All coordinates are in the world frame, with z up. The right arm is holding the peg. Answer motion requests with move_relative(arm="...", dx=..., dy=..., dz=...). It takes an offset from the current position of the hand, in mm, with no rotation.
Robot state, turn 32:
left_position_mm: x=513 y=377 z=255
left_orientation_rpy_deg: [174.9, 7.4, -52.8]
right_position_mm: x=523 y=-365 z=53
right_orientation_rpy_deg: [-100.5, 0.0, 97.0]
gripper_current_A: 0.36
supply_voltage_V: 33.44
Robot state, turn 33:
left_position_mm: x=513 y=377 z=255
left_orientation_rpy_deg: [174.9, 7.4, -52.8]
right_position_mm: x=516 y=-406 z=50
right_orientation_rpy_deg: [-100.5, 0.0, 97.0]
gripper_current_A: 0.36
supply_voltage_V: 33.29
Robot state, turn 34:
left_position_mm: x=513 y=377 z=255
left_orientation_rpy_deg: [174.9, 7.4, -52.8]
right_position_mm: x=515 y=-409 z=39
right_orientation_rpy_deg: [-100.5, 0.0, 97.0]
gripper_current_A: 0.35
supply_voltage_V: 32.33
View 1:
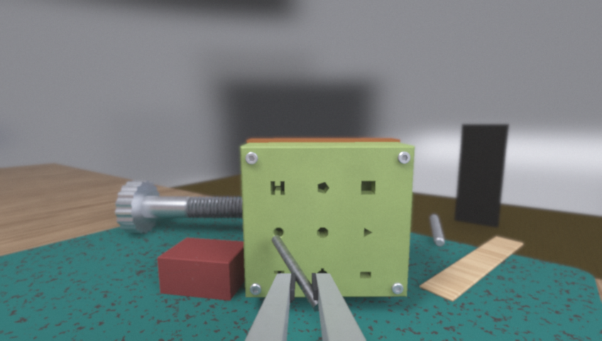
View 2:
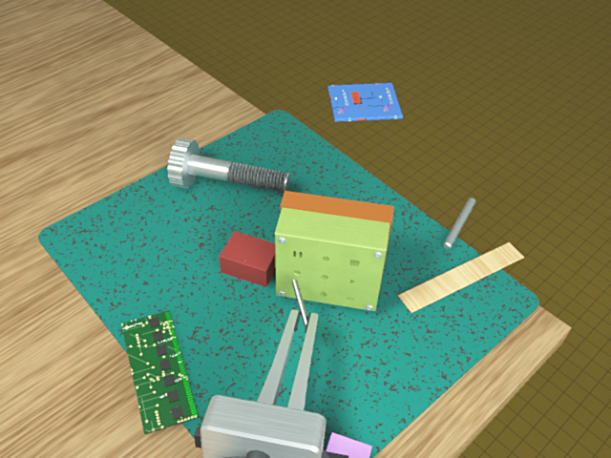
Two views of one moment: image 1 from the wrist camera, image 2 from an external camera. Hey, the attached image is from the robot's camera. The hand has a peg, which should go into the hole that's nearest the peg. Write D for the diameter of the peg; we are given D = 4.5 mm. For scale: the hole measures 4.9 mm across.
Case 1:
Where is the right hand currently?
x=515 y=-409 z=39
